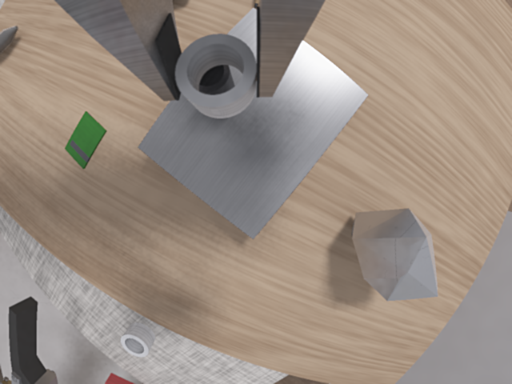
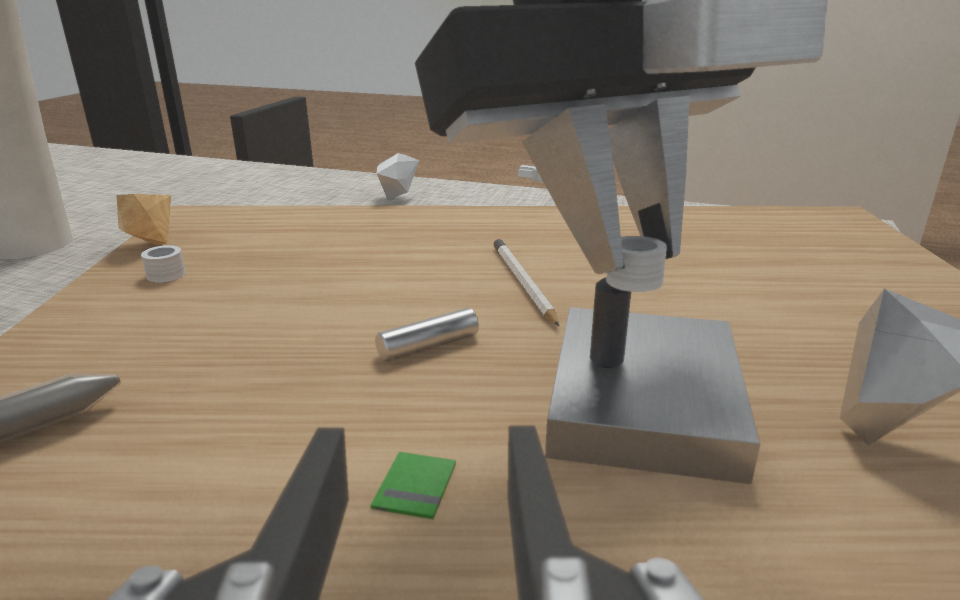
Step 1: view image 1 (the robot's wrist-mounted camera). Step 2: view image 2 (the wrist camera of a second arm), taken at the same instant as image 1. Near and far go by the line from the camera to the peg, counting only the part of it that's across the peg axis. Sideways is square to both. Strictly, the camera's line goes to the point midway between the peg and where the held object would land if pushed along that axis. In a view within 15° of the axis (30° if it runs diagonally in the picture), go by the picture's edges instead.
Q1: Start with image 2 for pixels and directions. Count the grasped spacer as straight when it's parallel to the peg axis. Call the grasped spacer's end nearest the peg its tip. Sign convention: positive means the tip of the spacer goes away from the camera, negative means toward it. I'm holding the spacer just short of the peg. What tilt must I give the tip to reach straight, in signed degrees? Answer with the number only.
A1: 2

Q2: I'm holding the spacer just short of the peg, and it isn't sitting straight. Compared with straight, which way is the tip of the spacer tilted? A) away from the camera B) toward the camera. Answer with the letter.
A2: B

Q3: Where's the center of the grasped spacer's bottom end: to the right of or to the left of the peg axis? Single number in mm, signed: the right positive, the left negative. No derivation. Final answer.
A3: +8.4

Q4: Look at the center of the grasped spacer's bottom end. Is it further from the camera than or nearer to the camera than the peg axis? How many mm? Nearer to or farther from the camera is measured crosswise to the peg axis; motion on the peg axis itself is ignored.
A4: nearer, 1.5 mm

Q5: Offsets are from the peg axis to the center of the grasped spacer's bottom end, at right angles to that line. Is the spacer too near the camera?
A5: Yes
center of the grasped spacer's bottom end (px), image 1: (222, 85)
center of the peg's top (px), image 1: (207, 70)
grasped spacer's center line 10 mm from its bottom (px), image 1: (217, 75)
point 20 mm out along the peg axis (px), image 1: (195, 48)
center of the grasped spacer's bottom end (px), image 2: (634, 281)
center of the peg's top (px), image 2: (613, 282)
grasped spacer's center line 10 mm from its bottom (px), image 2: (636, 259)
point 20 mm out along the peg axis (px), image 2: (618, 237)
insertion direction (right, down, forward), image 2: [0.00, 0.89, 0.45]
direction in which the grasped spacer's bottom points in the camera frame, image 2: [0.02, 0.91, 0.41]
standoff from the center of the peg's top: 1.8 mm
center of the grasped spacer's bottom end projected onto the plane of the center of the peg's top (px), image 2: (633, 285)
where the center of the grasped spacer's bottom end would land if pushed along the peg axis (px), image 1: (222, 87)

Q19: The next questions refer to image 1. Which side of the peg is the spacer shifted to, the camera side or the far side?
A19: The camera side, 8.3 mm.

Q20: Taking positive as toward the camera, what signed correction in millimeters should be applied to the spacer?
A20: -8.3 mm

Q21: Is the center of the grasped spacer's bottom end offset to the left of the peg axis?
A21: no
